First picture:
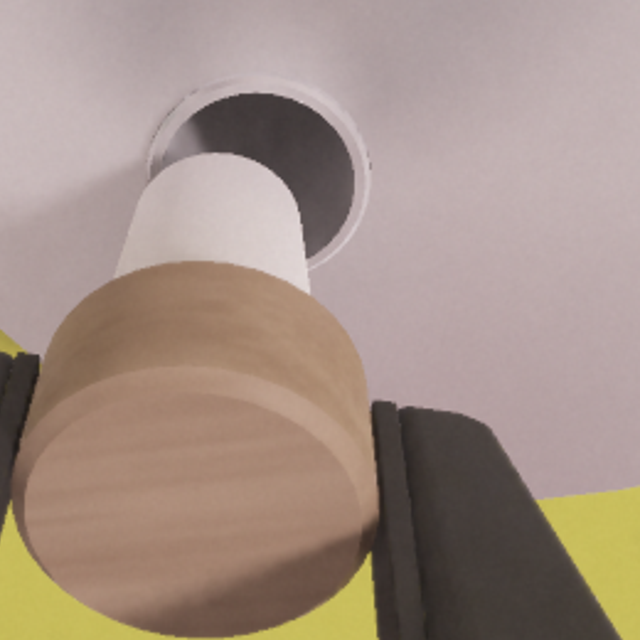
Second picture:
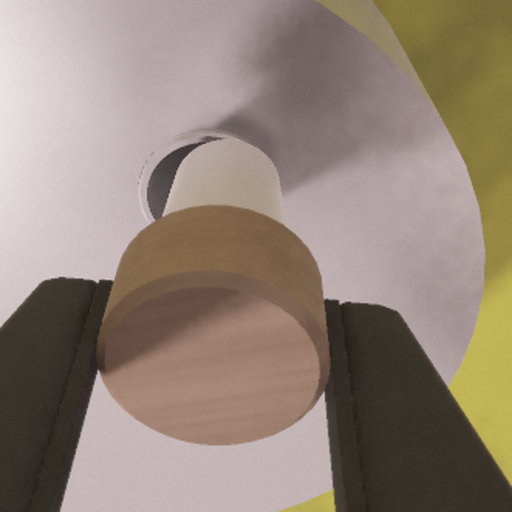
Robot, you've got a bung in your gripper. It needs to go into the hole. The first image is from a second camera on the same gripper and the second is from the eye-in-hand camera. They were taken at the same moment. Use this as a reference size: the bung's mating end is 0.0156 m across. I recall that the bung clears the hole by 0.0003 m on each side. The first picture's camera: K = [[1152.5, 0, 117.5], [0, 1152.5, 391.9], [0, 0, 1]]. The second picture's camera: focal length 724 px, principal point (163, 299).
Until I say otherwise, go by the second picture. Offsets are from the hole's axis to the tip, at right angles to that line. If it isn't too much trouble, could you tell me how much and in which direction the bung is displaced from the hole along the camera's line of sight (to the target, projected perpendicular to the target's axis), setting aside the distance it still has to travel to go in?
3 mm toward the camera

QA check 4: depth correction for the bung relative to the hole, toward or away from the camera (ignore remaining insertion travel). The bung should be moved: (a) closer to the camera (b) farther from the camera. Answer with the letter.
b

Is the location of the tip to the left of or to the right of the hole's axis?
Right

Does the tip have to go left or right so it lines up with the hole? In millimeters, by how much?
Left, 3 mm

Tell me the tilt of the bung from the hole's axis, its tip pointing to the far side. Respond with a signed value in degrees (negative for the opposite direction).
1.5

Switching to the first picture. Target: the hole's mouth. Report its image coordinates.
(255, 186)

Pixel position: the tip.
(216, 229)

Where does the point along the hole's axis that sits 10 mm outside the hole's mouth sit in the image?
(247, 244)

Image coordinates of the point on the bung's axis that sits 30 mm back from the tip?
(195, 467)

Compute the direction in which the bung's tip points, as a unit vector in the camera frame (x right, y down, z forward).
[0.11, -0.60, 0.79]

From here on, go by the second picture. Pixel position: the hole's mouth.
(205, 196)

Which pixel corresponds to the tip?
(226, 188)

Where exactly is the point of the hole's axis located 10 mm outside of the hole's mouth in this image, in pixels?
(204, 237)

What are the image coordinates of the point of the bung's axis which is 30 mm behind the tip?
(213, 336)

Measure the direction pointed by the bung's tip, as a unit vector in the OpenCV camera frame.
[0.11, -0.60, 0.79]

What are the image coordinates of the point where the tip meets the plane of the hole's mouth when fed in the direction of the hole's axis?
(226, 177)

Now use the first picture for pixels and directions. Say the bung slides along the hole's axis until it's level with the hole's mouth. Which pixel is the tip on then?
(219, 214)
